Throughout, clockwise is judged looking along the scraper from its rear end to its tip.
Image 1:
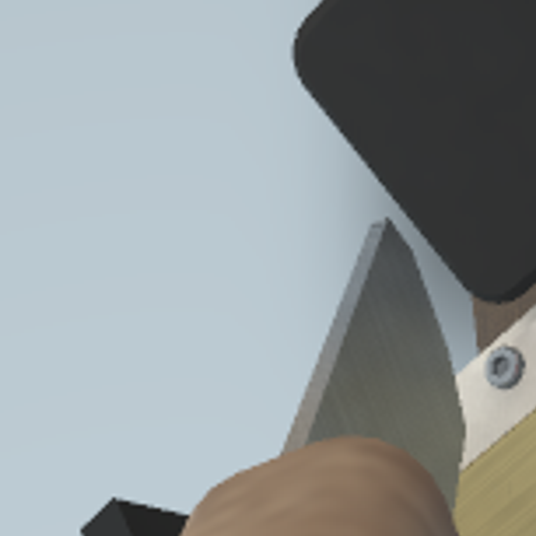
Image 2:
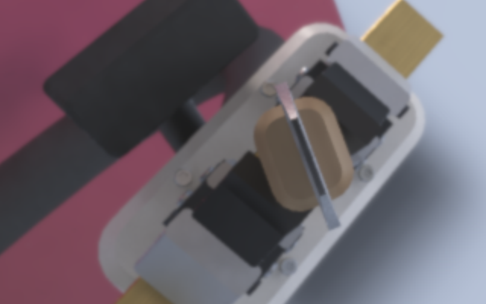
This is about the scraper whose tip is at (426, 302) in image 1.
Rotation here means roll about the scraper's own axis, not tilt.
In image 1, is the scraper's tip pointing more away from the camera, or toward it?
away
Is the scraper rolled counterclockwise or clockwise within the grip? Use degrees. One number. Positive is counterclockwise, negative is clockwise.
28
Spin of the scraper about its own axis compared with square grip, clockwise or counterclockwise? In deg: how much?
28 deg counterclockwise
